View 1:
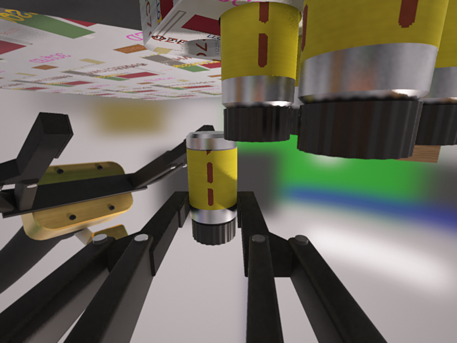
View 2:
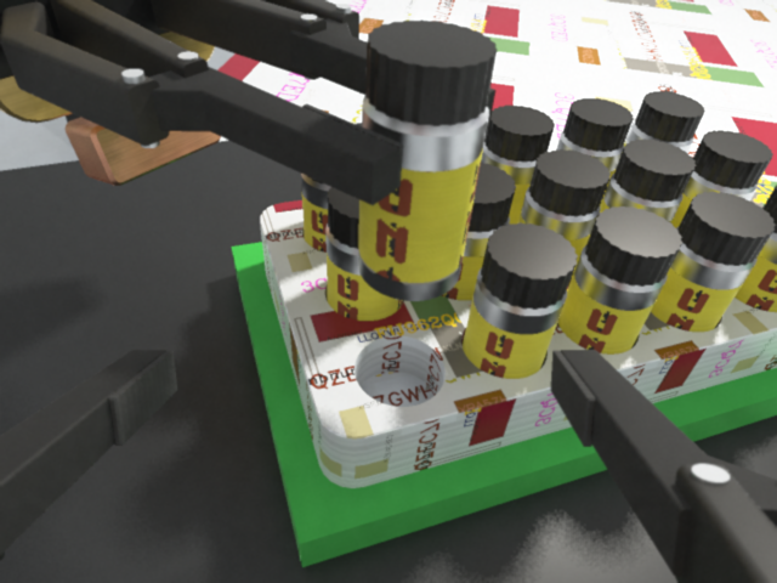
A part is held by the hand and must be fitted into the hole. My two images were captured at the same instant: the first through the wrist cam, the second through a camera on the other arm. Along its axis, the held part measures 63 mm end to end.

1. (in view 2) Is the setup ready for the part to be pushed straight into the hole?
Yes. It's lined up and straight, so guide it straight in.
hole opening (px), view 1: (209, 48)
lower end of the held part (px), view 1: (211, 132)
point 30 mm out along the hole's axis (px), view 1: (210, 109)
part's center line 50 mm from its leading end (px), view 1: (213, 214)
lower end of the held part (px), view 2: (408, 271)
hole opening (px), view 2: (399, 369)
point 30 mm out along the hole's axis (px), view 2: (407, 304)
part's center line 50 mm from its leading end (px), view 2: (426, 101)
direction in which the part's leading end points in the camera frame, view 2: [-0.07, 0.73, 0.68]
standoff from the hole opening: 42.5 mm
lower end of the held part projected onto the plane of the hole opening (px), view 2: (398, 368)
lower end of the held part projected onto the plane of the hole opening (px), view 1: (209, 48)
